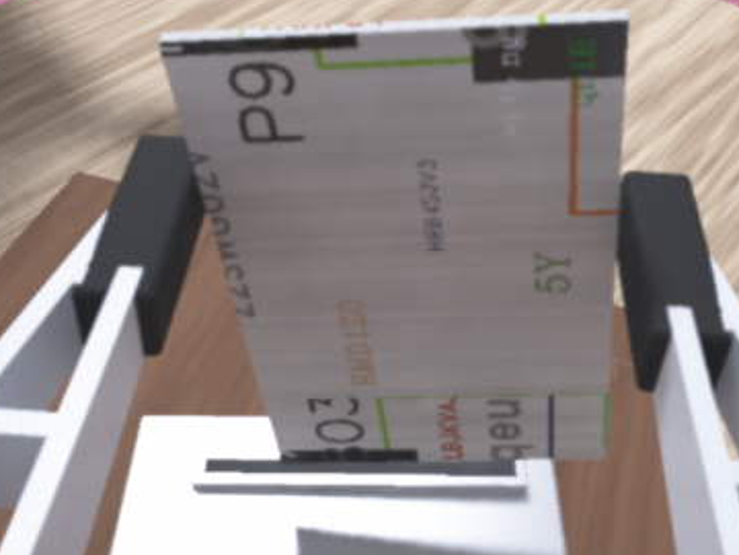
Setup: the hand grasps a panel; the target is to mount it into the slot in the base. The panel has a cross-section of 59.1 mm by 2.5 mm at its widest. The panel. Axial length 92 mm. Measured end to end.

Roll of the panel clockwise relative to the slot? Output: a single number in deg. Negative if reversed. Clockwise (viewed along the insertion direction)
+3.9

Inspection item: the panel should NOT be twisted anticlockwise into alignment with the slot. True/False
False

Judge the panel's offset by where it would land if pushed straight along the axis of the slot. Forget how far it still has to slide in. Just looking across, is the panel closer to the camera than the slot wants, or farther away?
closer

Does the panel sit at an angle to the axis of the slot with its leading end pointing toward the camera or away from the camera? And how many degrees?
Away, 1.2°

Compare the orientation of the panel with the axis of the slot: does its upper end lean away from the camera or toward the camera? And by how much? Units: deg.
Toward, 1.2°

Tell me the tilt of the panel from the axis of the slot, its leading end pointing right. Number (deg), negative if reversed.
+8.2

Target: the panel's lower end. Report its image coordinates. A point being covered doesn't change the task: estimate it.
(441, 456)

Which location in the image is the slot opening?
(361, 467)

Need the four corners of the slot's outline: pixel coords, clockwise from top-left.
(205, 457), (515, 460), (517, 477), (202, 473)

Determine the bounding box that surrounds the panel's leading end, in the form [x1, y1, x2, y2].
[281, 447, 604, 464]

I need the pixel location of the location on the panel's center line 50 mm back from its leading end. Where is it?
(418, 263)

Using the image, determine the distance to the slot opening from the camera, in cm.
20.4 cm

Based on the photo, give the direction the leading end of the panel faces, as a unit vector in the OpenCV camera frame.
[0.08, 0.77, 0.63]

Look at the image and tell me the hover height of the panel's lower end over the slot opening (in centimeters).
1.16 cm

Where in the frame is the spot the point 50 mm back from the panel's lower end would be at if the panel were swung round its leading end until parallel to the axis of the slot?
(465, 260)

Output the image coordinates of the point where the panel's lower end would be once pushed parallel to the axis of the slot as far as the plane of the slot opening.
(436, 492)
